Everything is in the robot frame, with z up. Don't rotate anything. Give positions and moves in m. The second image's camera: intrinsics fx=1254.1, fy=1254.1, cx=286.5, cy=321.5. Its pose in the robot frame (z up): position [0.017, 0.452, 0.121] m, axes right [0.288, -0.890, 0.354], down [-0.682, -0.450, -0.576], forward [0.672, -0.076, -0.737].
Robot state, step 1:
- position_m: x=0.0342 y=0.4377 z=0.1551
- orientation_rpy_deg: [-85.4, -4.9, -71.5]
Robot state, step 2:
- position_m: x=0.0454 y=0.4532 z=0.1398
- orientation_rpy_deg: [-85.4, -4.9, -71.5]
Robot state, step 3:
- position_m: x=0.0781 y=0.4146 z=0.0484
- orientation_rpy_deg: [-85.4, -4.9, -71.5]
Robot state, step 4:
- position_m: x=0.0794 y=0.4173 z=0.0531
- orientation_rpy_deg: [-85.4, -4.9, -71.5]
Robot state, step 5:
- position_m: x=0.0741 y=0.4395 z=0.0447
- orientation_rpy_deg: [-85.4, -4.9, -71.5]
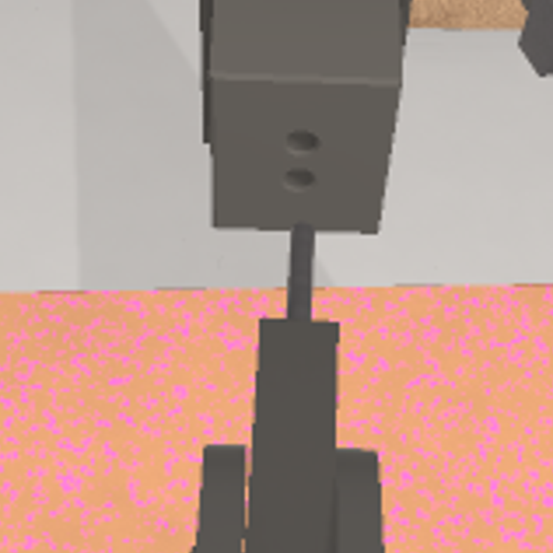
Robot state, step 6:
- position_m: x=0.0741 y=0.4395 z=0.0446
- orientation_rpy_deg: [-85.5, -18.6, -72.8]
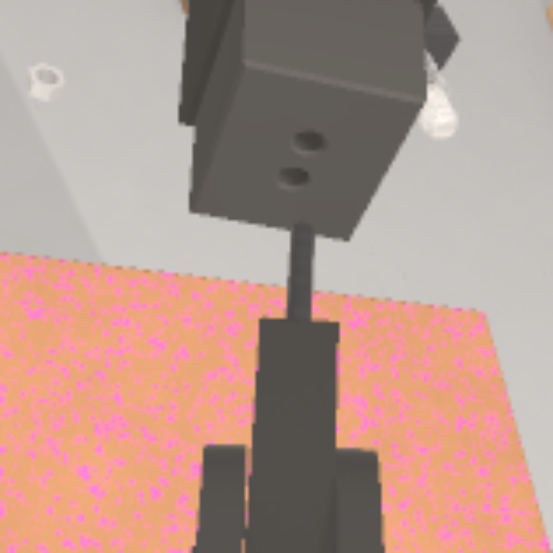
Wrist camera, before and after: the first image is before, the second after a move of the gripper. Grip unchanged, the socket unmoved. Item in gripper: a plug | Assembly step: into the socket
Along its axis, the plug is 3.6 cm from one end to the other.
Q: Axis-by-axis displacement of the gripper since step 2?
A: x=0.0287 y=-0.0137 z=-0.0952

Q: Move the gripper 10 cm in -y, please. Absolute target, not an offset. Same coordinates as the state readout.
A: x=0.0741 y=0.3395 z=0.0446
